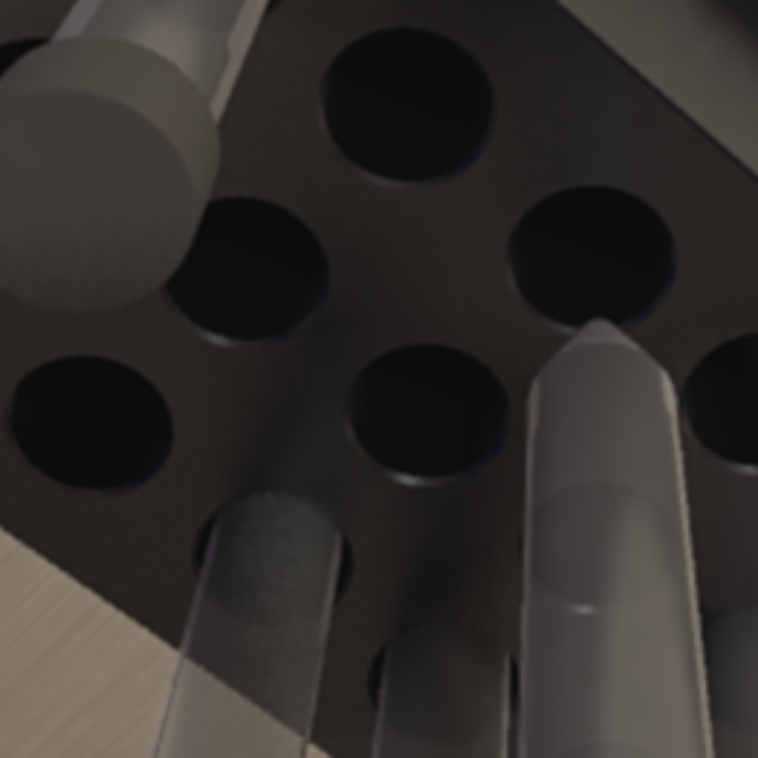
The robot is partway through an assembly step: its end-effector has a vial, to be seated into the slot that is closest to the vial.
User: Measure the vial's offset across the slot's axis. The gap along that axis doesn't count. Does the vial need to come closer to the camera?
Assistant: Yes.
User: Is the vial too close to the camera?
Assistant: No.
